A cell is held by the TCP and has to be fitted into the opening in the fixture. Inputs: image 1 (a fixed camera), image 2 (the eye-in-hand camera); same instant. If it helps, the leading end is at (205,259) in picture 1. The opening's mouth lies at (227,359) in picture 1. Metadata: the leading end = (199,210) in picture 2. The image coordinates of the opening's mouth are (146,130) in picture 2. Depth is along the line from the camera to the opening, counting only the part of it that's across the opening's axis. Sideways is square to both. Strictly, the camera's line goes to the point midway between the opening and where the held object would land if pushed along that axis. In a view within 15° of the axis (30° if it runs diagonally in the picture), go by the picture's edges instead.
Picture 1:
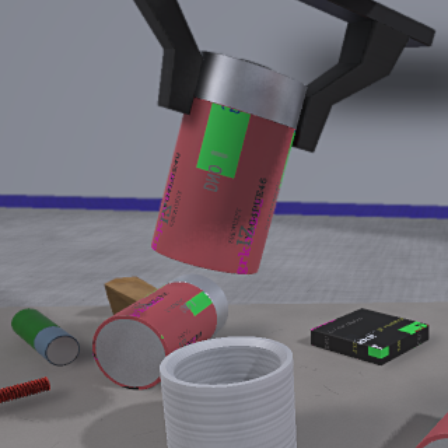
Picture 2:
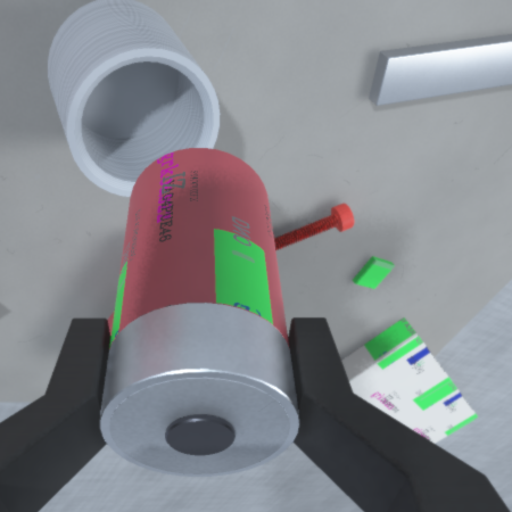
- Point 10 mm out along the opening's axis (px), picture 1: (225,331)
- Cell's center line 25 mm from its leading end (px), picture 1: (225,182)
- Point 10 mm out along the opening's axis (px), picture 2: (156,149)
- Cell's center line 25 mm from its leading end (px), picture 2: (199,282)
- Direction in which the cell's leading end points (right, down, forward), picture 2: [-0.02, -0.76, 0.65]
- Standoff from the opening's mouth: 34.1 mm
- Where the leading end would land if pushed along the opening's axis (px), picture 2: (161,138)
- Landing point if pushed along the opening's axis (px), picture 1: (213,358)
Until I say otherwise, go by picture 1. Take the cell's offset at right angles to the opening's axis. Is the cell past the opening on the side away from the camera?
Yes
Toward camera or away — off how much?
2.1 mm away from the camera.
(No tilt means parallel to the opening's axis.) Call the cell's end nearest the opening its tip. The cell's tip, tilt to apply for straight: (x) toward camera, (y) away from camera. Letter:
y
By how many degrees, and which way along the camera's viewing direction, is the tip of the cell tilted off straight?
3.7° toward the camera
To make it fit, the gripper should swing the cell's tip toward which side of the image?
Right
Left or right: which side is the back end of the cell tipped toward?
Right
